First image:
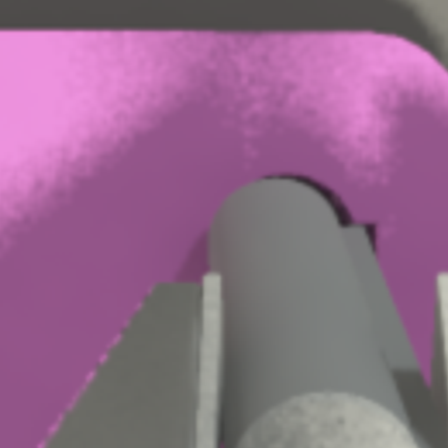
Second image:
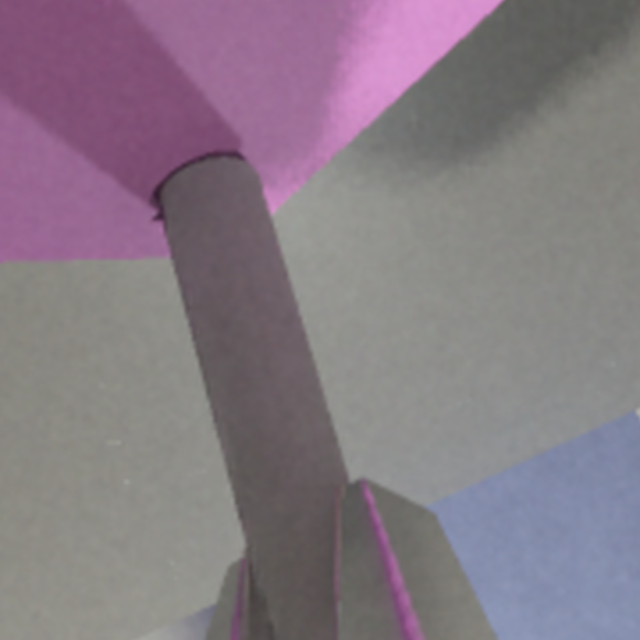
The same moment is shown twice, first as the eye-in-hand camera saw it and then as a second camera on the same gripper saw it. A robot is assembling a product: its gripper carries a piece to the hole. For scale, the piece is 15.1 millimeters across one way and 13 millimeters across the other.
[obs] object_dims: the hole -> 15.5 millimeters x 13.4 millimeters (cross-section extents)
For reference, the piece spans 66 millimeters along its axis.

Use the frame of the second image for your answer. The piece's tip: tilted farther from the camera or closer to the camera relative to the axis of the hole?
farther
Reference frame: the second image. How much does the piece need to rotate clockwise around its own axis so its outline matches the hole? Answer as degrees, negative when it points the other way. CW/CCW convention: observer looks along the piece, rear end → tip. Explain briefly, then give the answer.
Across its tip, its midline runs from (177, 216) to (243, 154)
Matched to the hole, that would run from (177, 216) to (243, 154)
So it's rolled about 0°
=> 0
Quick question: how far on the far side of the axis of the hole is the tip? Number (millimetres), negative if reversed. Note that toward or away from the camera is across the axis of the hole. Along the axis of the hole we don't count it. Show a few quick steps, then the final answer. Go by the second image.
Tip at (209, 186), hole at (199, 182)
Gap along the axis ≈ 1.4 mm
Pushed straight in, it lands at (205, 176)
Its miss has a component of 2.5 px closer to the camera
Scale that way ≈ 3.38 px/mm
Offset = 2.5 / 3.38 = 0.7 mm
=> -0.7
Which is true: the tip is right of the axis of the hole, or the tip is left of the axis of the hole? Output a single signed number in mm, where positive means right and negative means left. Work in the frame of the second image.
1.1
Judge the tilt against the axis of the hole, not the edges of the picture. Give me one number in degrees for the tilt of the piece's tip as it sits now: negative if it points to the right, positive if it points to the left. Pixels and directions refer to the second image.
-9°
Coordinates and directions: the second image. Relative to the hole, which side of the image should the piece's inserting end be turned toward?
Left
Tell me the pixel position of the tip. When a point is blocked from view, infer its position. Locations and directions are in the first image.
(274, 242)
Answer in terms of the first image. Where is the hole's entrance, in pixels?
(287, 242)
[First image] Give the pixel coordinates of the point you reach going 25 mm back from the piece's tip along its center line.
(289, 313)
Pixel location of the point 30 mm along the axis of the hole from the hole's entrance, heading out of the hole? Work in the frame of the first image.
(296, 254)
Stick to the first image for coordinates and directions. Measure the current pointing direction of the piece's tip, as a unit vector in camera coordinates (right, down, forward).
[-0.05, -0.27, 0.96]
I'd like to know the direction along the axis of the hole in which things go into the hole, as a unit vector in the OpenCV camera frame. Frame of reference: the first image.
[-0.02, -0.07, 1.00]
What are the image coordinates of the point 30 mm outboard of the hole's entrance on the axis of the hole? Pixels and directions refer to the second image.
(296, 383)
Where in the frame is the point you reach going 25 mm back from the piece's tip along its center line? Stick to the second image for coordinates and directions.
(257, 356)
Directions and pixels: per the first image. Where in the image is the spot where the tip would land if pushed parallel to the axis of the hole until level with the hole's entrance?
(274, 242)
